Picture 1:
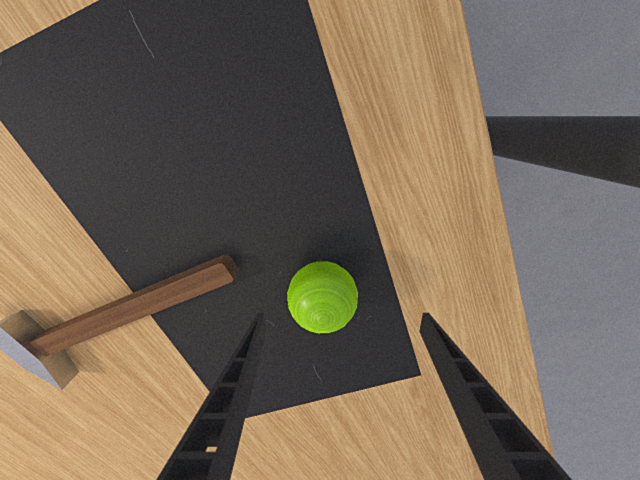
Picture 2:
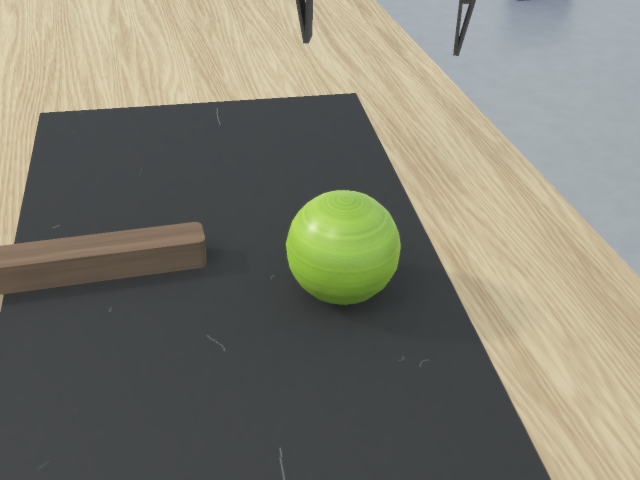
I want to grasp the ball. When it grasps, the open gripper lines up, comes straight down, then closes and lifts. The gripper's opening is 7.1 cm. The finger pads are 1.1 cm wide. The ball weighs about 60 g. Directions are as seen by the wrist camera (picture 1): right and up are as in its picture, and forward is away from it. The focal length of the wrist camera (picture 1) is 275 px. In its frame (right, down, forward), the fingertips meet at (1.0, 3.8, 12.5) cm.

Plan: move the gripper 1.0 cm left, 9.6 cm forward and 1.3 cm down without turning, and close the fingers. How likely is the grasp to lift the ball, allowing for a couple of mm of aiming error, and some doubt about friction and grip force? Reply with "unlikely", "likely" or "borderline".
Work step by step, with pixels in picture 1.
Open fingertips: (276, 303) and (364, 303)
Their height above the table: 3.6 cm
Way in: clear.
The fingers overlap it by 2.2 cm from their tips.
Width at the pads: 5.5 cm
Once gripped, the pads press on it about 10° from head-on.
Weight: about 60 g
Center of mass: (322, 296), 0.2 cm horizontally from the middle of where it's gripped
The pads can hold that.
Answer: likely

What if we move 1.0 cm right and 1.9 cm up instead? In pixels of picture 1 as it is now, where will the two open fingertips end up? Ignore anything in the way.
(287, 281) and (443, 280)

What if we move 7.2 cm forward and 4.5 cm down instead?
(285, 354) and (384, 354)
